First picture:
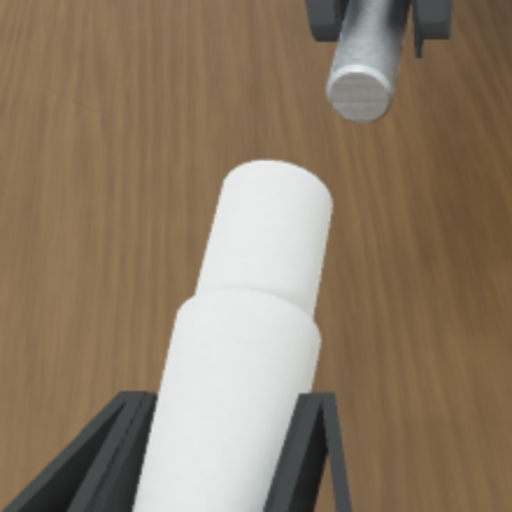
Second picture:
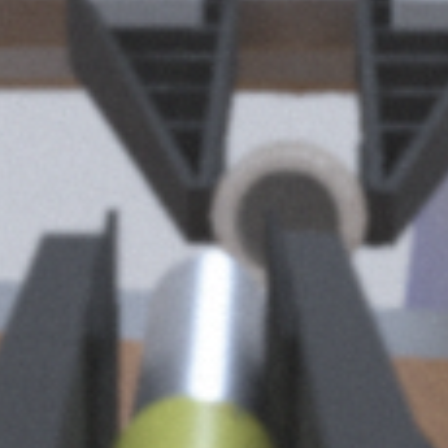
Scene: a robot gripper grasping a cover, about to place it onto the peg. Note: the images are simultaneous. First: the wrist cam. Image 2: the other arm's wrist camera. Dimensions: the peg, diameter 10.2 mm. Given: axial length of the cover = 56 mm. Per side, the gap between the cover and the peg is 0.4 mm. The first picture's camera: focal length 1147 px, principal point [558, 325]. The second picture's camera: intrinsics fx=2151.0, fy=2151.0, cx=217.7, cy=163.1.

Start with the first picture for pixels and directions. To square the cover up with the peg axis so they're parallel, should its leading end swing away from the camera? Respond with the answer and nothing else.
Yes
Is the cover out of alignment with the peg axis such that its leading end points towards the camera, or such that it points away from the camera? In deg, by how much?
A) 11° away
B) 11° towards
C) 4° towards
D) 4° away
B
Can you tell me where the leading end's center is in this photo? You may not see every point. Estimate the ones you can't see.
[278, 197]
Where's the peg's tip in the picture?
[359, 97]
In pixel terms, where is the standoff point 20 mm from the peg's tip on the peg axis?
[342, 171]
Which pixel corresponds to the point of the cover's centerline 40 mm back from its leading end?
[221, 460]
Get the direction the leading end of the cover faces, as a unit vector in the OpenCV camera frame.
[0.01, -0.80, 0.60]
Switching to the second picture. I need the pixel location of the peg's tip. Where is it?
[207, 307]
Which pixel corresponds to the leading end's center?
[286, 222]
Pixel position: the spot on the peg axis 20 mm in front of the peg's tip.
[212, 252]
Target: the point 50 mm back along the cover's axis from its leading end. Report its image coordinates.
[291, 209]
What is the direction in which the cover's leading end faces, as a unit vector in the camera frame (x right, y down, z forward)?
[-0.04, 0.01, -1.00]
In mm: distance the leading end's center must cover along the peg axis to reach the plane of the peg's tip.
28 mm
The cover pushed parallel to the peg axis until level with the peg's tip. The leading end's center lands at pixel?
[290, 294]
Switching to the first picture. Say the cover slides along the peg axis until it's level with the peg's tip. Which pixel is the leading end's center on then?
[309, 90]
